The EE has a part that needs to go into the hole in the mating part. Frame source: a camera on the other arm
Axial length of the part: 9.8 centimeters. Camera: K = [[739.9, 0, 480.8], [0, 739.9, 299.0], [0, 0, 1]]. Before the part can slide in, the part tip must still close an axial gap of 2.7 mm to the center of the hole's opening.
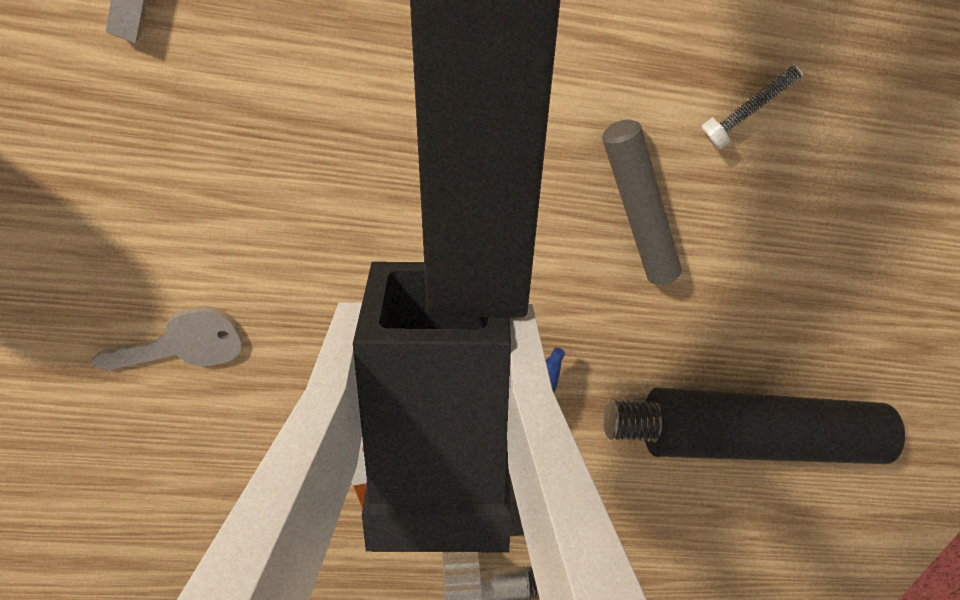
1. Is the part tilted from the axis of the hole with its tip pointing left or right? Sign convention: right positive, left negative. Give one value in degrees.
0
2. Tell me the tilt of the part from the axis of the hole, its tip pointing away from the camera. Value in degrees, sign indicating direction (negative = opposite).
15
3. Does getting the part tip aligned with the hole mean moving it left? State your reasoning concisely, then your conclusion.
Tip at (477, 279), hole at (435, 298)
Gap along the axis ≈ 2.7 mm
Pushed straight in, it lands at (477, 291)
Its miss has a component of 42.0 px right
Scale that way ≈ 5.15 px/mm
Offset = 42.0 / 5.15 = 8.2 mm
Answer: yes
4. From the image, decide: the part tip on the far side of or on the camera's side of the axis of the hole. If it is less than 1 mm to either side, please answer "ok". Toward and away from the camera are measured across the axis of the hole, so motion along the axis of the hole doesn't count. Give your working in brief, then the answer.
Tip at (477, 279), hole at (435, 298)
Gap along the axis ≈ 2.7 mm
Pushed straight in, it lands at (477, 291)
Its miss has a component of 7.1 px away from the camera
Scale that way ≈ 2.83 px/mm
Offset = 7.1 / 2.83 = 2.5 mm
Answer: far side
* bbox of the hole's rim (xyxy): [377, 270, 488, 329]
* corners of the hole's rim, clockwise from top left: (388, 270), (486, 271), (488, 329), (377, 328)
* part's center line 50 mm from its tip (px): (483, 42)
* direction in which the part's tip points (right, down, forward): [-0.02, 0.66, 0.75]
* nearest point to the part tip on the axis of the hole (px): (435, 286)
